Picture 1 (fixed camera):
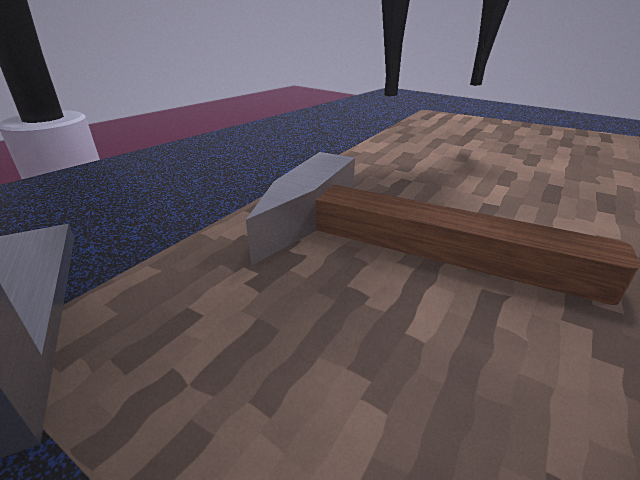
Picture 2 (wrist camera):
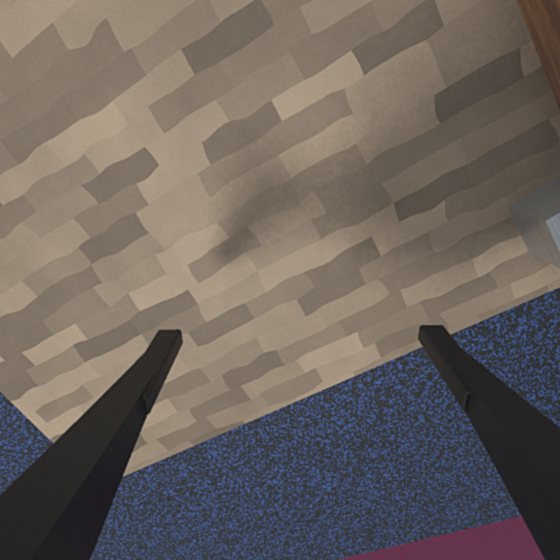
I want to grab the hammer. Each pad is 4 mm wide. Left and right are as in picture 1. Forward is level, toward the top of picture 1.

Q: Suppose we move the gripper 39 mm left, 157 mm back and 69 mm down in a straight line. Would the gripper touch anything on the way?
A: Yes
